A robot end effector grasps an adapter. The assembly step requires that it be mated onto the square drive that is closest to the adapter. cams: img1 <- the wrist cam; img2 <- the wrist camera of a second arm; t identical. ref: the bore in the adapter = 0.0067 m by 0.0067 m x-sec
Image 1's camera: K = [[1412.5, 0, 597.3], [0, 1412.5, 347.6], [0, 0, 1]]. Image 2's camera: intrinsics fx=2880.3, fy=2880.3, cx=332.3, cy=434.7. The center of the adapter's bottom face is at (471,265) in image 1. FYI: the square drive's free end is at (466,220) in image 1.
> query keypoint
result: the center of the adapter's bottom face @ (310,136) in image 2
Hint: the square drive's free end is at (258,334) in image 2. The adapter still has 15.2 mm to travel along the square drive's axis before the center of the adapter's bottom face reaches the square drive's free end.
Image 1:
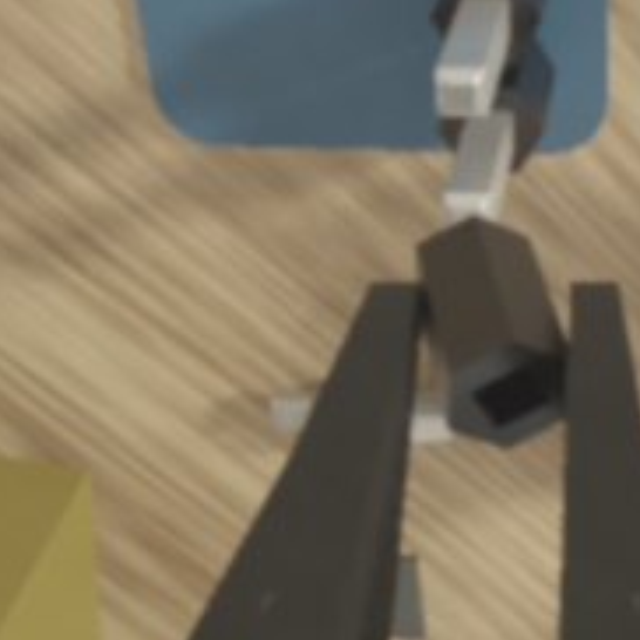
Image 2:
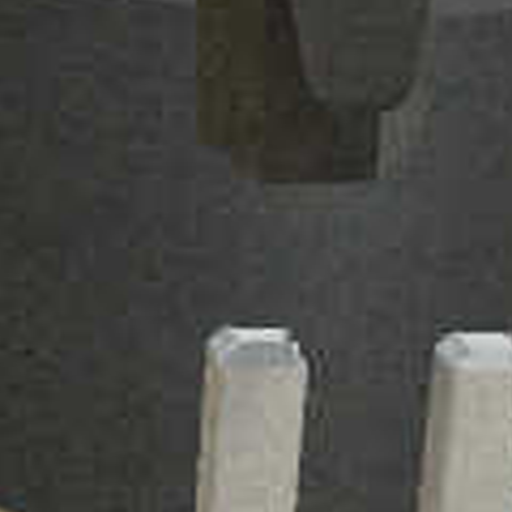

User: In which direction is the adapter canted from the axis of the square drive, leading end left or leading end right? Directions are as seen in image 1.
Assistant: Left

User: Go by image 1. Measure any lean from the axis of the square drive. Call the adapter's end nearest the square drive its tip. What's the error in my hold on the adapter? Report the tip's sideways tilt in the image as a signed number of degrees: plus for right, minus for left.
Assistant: -18°

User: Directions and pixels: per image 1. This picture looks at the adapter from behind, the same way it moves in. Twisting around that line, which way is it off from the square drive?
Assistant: Counterclockwise.

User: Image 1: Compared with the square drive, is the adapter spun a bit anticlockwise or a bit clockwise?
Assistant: anticlockwise

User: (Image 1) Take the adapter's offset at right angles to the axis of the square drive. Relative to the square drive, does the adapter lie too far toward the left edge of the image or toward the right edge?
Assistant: It lies too far toward the right edge.

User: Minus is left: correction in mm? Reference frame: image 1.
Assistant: -2 mm

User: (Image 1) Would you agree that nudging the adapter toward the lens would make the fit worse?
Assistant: Yes
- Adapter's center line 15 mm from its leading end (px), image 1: (495,344)
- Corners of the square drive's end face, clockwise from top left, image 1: (445,201), (485,202), (487,238), (448,237)
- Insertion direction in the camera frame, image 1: [0.05, -0.55, 0.83]
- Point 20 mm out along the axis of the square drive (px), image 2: (279,61)
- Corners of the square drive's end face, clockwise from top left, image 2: (217,323), (286,325), (300,346), (228,344)
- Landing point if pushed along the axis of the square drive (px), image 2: (293,345)
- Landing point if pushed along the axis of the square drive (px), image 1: (485,206)
